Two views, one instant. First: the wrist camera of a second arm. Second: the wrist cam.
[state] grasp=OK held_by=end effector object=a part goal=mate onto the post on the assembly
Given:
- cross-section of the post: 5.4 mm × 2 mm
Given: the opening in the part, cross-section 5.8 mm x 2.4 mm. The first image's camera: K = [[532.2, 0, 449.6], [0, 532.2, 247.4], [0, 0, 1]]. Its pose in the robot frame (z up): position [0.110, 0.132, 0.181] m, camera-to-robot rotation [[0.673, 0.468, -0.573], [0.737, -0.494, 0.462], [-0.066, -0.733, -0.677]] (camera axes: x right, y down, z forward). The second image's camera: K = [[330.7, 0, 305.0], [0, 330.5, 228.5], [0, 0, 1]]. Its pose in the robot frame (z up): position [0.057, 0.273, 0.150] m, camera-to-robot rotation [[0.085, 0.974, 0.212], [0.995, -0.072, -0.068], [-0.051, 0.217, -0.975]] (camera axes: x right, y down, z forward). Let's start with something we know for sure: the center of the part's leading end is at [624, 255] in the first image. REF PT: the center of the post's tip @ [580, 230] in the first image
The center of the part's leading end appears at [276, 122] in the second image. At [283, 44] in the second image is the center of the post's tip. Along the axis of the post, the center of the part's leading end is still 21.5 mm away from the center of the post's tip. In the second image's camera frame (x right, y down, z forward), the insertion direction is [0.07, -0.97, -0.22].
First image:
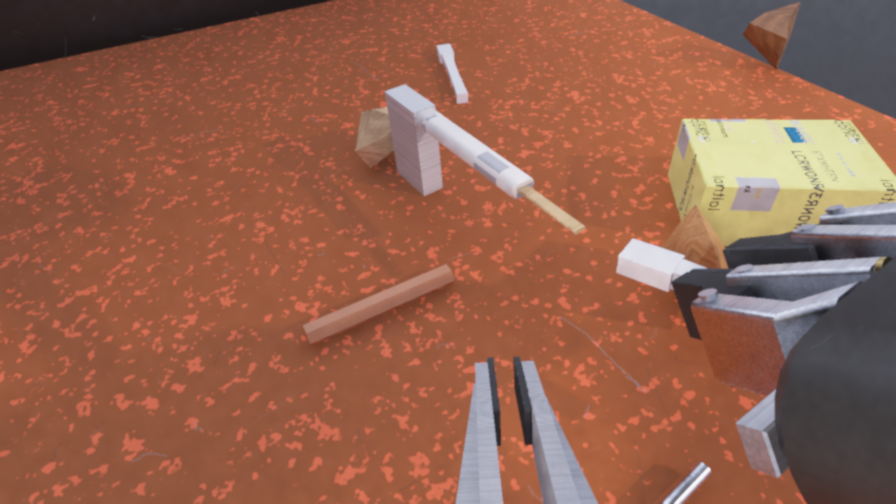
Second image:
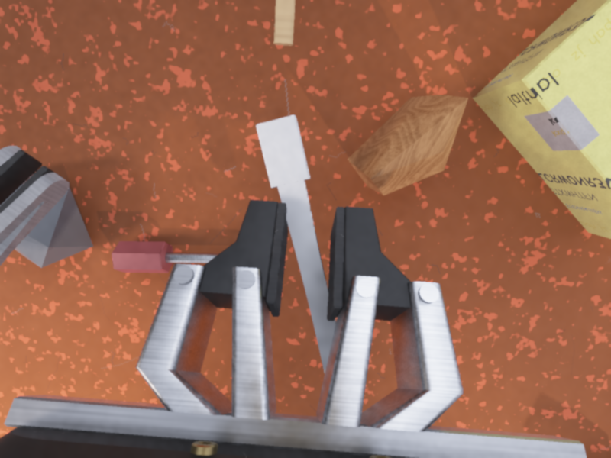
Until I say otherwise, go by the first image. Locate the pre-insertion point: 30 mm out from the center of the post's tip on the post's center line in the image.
[642, 276]
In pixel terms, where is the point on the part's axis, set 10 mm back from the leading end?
[652, 265]
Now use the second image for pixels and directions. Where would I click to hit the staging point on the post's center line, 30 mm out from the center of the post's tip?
[278, 152]
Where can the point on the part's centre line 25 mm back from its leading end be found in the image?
[297, 206]
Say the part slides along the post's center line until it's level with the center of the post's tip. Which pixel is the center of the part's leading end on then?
[280, 40]
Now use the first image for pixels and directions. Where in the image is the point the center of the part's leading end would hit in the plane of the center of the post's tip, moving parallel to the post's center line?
[580, 223]
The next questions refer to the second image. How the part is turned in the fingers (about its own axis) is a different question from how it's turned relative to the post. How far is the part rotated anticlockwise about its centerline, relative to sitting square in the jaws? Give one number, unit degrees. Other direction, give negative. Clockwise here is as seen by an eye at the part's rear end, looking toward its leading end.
1
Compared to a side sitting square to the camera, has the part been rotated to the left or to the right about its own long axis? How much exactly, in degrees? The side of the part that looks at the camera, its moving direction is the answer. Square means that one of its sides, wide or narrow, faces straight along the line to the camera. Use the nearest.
4° left
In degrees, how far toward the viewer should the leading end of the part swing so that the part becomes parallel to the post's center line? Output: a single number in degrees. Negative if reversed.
7
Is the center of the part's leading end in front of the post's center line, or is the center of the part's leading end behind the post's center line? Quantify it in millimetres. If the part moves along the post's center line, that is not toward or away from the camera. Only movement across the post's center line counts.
3.3 mm in front
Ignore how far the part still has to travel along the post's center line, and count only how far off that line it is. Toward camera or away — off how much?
3.3 mm toward the camera.
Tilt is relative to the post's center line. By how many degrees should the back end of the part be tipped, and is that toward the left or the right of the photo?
17°, toward the left.
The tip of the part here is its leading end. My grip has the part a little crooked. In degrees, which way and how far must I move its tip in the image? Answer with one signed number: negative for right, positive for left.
-17°
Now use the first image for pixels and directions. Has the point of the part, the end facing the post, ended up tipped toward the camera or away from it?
Toward the camera
